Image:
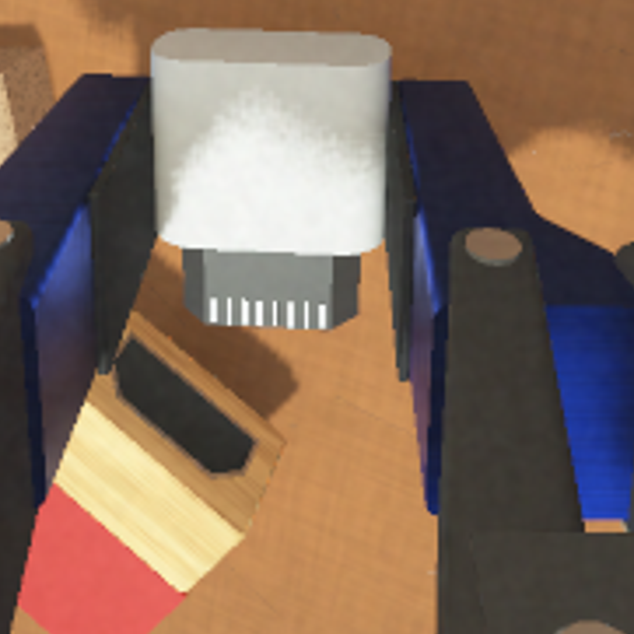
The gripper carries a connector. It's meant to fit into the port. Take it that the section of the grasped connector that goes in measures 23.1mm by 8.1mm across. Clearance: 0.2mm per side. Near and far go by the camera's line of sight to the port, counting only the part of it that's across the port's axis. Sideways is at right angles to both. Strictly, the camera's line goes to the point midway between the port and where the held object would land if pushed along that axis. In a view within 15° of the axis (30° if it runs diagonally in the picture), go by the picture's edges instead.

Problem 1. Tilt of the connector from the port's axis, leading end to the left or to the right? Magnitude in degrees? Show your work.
Leading end at [271, 308]
30 mm back along its center line: [271, 96]
If it were straight, that would be at [402, 162]
The difference has a component of 141.6 px to the left
At about 8.29 px/mm, that's 141.6 / 8.29 = 17.1 mm
Its rear end leans asin(17.1 / 30) = 35° that way, so its leading end points to the right
=> right, 35°

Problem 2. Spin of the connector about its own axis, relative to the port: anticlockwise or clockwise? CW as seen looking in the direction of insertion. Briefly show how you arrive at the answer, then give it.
Across its leading end, its midline runs from [185, 304] to [359, 312]
Matched to the port, that would run from [191, 291] to [356, 325]
So it's rolled about 13° anticlockwise
=> anticlockwise

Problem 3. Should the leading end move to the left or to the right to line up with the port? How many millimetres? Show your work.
Leading end at [271, 308], port at [180, 411]
Gap along the axis ≈ 25.3 mm
Pushed straight in, it lands at [179, 411]
Its miss has a component of 0.1 px to the left
Scale that way ≈ 7.23 px/mm
Offset = 0.1 / 7.23 = 0.0 mm
=> 0.0 mm

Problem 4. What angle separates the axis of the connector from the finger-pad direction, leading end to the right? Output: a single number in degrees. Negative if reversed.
0
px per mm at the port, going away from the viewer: 6.0
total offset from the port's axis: 0.0 mm
